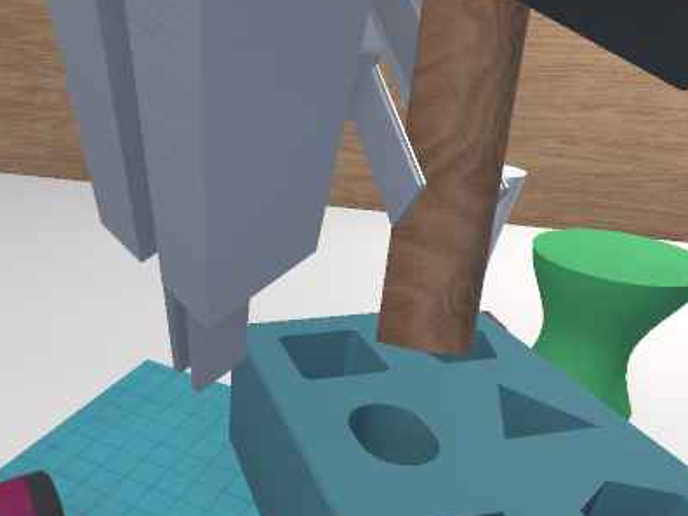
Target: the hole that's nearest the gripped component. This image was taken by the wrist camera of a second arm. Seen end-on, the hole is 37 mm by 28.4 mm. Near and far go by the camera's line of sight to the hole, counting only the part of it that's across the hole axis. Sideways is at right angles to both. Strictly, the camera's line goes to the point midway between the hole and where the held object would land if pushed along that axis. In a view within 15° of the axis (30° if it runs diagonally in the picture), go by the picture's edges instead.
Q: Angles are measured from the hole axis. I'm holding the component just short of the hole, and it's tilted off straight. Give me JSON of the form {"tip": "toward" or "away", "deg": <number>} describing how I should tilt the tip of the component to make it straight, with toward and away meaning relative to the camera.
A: {"tip": "away", "deg": 22}
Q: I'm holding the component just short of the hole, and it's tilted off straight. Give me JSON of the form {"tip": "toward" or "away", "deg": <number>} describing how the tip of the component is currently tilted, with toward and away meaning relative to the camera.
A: {"tip": "toward", "deg": 22}
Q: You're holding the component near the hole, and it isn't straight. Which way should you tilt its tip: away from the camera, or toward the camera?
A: away
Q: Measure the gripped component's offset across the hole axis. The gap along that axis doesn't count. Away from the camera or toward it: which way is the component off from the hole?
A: toward
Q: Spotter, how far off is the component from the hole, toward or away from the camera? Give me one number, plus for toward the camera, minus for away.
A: +5 mm
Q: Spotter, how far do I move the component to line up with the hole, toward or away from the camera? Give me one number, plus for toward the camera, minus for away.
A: -5 mm
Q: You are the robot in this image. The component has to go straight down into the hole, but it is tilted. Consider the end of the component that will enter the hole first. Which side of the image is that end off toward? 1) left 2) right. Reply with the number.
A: 2
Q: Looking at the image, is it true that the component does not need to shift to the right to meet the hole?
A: Yes
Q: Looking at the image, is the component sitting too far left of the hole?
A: No
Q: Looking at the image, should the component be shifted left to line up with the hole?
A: Yes
